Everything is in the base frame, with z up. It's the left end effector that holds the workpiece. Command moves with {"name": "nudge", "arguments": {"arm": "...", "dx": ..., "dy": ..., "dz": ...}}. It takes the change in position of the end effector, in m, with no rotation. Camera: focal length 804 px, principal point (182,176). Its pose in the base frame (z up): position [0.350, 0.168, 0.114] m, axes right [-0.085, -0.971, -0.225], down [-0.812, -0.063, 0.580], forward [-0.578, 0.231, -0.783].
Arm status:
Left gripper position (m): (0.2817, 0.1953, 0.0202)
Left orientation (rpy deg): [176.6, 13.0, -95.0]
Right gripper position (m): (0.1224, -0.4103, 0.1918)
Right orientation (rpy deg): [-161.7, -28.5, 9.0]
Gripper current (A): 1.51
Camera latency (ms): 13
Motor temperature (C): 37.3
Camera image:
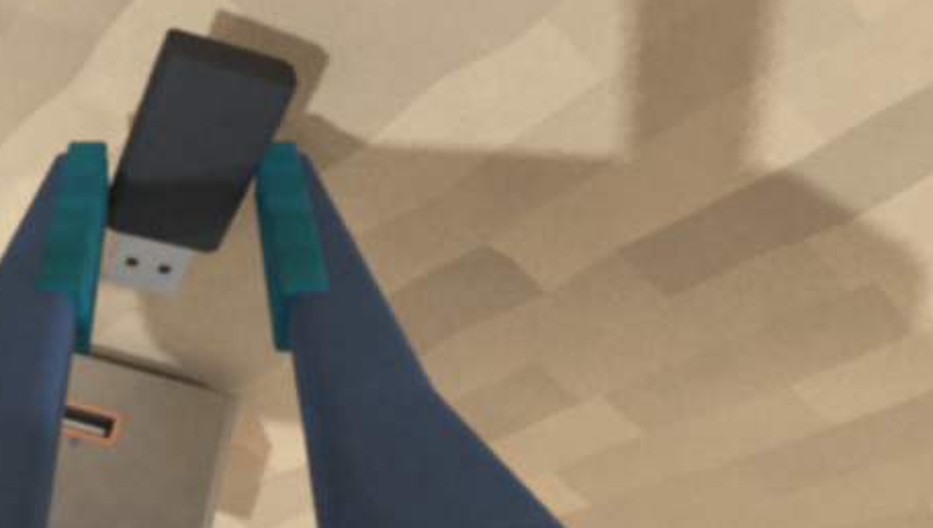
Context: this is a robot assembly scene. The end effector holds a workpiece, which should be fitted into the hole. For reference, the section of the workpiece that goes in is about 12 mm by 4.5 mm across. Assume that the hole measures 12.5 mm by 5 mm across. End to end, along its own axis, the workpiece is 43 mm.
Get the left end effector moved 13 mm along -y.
{"name": "nudge", "arguments": {"arm": "left", "dx": 0.0000, "dy": -0.0130, "dz": 0.0000}}
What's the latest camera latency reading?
13 ms
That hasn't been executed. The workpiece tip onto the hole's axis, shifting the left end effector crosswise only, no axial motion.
{"name": "nudge", "arguments": {"arm": "left", "dx": 0.0017, "dy": 0.0076, "dz": -0.0021}}
